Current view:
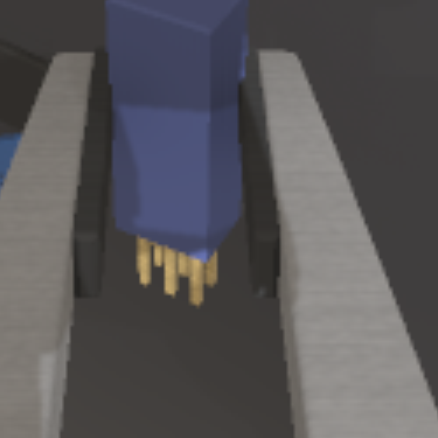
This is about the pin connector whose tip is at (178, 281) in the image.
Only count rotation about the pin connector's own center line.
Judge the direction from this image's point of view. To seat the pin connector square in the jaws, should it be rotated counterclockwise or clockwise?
Counterclockwise
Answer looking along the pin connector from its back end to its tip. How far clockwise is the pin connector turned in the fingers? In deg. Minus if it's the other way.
+28
